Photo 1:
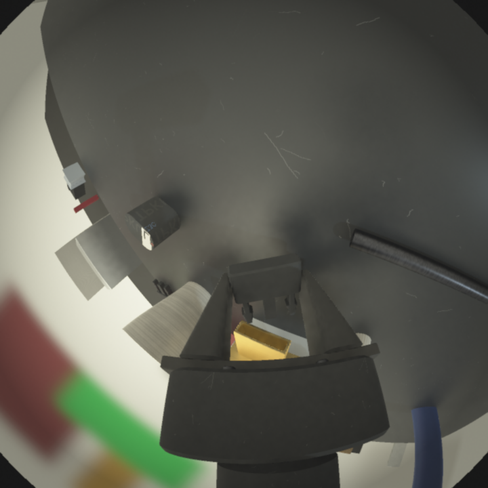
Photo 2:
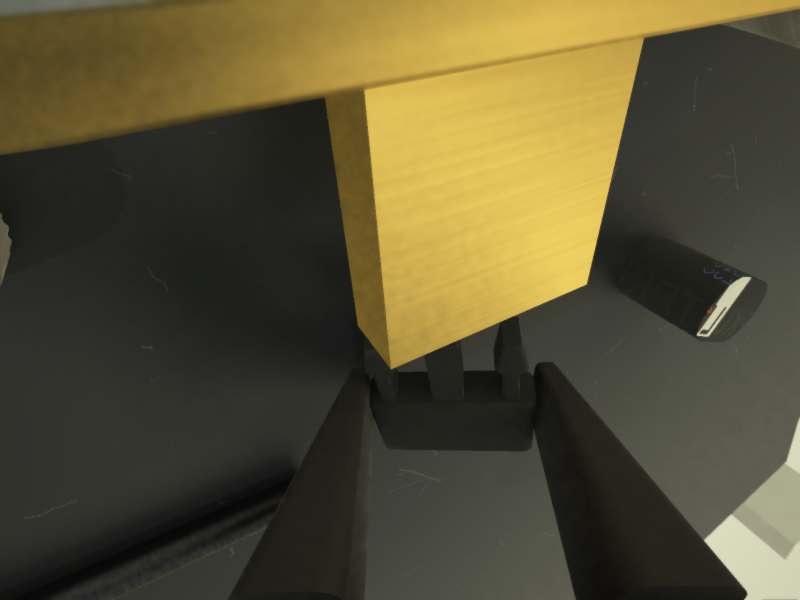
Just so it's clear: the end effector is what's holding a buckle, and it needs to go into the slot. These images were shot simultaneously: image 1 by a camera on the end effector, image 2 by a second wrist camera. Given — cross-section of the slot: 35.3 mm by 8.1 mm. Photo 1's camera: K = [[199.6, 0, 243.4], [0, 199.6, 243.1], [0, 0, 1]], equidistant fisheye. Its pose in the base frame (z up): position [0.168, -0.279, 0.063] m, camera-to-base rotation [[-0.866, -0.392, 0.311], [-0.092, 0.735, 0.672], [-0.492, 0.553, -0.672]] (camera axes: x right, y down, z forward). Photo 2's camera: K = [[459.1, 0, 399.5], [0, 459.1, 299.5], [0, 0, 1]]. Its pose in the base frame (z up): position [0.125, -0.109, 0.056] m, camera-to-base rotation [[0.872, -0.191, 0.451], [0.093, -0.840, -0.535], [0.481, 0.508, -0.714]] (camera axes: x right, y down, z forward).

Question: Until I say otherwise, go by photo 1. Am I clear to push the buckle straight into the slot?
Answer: No. Swing the buckle's back end 7 deg right and 8 deg towards the camera, pivoting on its leading end. Turn it 35 deg clockwise, as seen from its back end. Move the buckle 4 mm left and 10 mm towards the camera. Then slide it straight in.
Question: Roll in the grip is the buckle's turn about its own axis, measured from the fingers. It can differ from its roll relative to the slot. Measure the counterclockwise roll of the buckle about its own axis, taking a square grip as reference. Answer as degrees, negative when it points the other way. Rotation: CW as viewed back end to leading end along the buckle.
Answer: +6
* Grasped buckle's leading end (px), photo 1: (270, 315)
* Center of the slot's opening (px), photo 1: (262, 336)
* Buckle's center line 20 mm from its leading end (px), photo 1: (267, 293)
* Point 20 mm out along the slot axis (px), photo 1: (262, 322)
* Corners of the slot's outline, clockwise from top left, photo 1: (242, 322), (288, 341), (283, 351), (236, 330)
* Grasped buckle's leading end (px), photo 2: (440, 333)
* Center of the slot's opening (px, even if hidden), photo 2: (476, 306)
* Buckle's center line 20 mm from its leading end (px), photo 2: (449, 387)
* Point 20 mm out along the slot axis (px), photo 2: (471, 387)
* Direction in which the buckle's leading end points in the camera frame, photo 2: [-0.16, -0.69, -0.70]
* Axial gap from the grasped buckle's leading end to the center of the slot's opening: 14 mm
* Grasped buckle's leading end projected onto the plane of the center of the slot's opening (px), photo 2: (440, 277)
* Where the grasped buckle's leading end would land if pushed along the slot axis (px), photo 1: (269, 325)
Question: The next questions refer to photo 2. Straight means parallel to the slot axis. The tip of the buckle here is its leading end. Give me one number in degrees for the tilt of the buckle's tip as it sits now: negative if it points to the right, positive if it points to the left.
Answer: +5°
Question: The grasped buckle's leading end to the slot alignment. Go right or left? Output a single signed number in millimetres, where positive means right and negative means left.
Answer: +6
